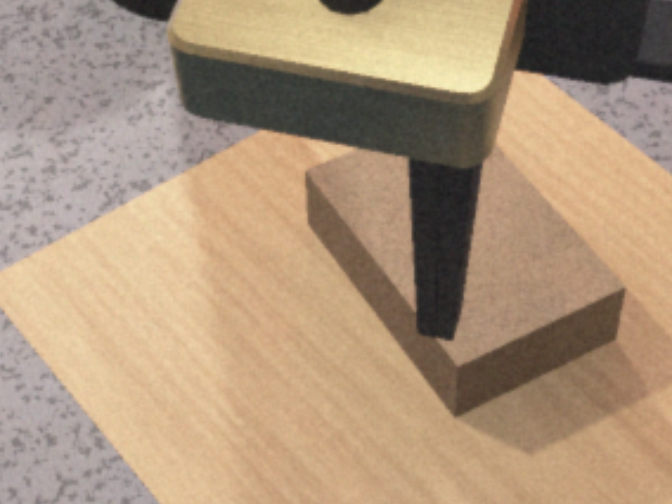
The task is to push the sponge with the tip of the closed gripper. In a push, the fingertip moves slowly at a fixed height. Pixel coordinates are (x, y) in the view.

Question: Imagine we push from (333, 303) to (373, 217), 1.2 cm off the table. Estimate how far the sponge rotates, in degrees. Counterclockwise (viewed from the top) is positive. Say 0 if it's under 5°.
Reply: -23
